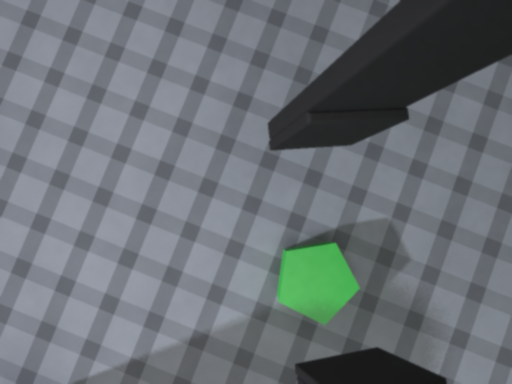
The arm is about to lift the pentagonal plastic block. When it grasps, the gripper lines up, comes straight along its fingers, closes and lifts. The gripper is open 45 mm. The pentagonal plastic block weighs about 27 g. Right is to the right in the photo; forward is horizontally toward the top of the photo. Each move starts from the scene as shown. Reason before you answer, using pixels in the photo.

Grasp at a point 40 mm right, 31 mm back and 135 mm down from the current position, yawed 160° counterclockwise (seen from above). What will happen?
Open fingertips: (352, 337) and (370, 252)
Their height above the table: 28 mm
Way in: clear.
Between the pads: nothing. They close 1 mm short of it.
Answer: The fingers miss it, and close on air.

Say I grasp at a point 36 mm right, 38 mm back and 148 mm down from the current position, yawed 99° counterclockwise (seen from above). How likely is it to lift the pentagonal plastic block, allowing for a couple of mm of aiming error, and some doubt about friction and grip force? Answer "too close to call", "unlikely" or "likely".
Open fingertips: (310, 315) and (388, 294)
Their height above the table: 14 mm
Way in: a finger hits the pentagonal plastic block at (305, 296).
Answer: unlikely

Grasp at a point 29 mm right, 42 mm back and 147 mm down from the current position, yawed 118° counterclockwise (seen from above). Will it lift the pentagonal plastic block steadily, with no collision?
Open fingertips: (303, 336) and (370, 289)
Their height above the table: 16 mm
Way in: clear.
The fingers overlap it by 11 mm from their tips.
Width at the pads: 32 mm
Once gripped, the pads press on it about 20° from head-on.
Weight: about 27 g
Center of mass: (314, 279)
The pads can hold that.
Answer: Yes.

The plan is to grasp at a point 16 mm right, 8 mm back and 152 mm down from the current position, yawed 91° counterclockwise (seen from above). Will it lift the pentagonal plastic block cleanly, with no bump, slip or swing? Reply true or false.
Open fingertips: (272, 254) and (351, 244)
Their height above the table: 11 mm
Way in: clear.
The fingers overlap it by 14 mm from their tips.
Width at the pads: 33 mm
Once gripped, the pads press on it about 20° from head-on.
Weight: about 27 g
Center of mass: (314, 279)
The pads can hold that.
Answer: true

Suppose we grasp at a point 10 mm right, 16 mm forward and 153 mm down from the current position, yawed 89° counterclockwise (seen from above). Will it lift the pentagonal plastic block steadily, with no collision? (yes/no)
Open fingertips: (260, 210) and (338, 203)
Their height above the table: 9 mm
Way in: clear.
Between the pads: nothing. They close 13 mm to the side of it.
Answer: no

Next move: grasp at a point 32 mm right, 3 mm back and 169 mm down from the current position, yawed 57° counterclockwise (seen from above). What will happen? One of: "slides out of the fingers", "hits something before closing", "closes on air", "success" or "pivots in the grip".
Open fingertips: (300, 223) and (367, 257)
Their height above the table: -6 mm
Way in: a finger hits the table at (306, 205).
Answer: hits something before closing
